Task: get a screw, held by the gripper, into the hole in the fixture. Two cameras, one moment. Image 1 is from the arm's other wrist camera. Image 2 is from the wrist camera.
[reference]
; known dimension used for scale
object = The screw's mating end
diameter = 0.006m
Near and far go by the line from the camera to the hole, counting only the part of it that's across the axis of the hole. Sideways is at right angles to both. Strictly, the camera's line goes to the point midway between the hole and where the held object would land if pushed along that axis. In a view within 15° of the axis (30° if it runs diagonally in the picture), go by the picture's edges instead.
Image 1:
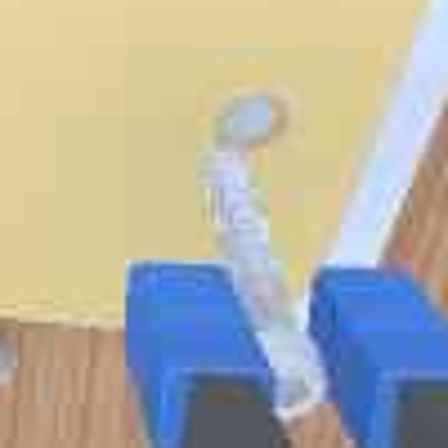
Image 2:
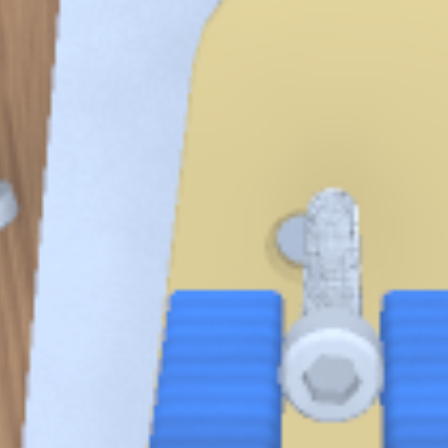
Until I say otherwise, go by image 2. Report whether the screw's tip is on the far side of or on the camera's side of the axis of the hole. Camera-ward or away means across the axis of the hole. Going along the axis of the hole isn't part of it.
Camera's side
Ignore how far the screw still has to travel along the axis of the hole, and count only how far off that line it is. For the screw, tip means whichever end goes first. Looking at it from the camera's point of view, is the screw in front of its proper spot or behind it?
front
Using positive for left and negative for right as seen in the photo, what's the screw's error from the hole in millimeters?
-2.5 mm
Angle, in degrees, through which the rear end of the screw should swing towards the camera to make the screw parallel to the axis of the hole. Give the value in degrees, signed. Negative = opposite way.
-4
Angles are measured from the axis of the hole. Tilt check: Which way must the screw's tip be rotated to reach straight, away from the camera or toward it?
The tip must be rotated 4° toward the camera.
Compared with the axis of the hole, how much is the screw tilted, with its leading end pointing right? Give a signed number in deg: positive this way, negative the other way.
-2
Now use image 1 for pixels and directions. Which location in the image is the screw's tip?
[224, 163]
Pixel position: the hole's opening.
[253, 129]
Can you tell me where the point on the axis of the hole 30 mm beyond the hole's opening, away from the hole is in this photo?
[318, 290]
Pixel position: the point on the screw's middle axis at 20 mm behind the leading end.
[253, 275]
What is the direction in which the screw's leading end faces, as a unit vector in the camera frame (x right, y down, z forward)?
[0.01, -0.57, 0.82]
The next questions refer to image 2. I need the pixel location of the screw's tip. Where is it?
[332, 211]
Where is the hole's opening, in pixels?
[306, 247]
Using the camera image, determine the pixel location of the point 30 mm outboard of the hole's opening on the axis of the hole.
[289, 398]
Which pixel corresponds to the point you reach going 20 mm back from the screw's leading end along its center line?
[332, 290]
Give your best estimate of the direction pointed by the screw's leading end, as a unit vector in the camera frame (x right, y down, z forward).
[-0.01, -0.26, 0.97]
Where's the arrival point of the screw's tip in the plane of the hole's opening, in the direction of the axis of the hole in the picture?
[332, 210]
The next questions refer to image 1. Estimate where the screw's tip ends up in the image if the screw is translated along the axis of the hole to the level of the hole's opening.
[223, 161]
